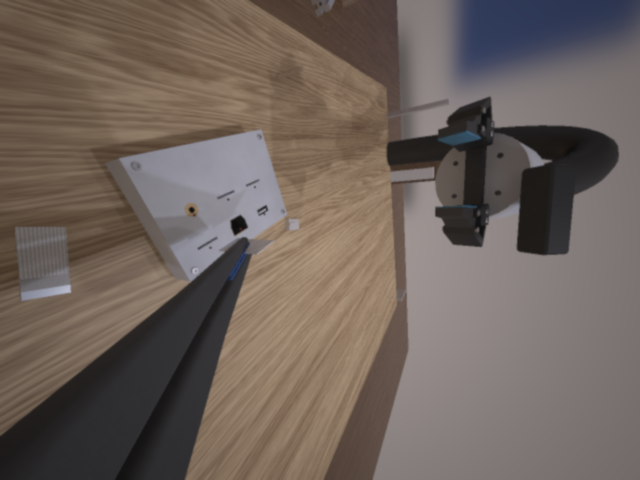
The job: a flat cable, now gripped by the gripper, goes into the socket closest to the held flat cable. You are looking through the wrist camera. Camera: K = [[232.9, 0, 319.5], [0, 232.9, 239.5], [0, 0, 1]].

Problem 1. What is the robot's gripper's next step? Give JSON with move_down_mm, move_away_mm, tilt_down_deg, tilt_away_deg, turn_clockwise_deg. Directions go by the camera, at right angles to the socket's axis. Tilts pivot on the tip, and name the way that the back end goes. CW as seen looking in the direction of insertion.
{"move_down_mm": 0.1, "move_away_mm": -0.2, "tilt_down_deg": 0, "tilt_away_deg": 0, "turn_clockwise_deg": 0}
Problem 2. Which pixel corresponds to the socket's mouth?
(208, 243)
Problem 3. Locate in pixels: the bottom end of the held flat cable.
(228, 244)
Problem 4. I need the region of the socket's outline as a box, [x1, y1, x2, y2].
[197, 236, 217, 250]
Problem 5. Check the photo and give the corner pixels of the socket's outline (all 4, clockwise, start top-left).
(197, 247), (216, 236), (217, 238), (198, 250)
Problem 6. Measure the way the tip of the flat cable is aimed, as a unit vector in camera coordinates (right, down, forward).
[-0.85, -0.04, 0.52]
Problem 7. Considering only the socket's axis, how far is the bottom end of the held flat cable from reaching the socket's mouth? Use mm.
22 mm
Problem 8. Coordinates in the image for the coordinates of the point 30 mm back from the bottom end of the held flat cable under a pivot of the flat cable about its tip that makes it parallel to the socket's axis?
(260, 247)
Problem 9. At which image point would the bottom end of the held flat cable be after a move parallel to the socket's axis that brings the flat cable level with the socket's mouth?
(208, 242)
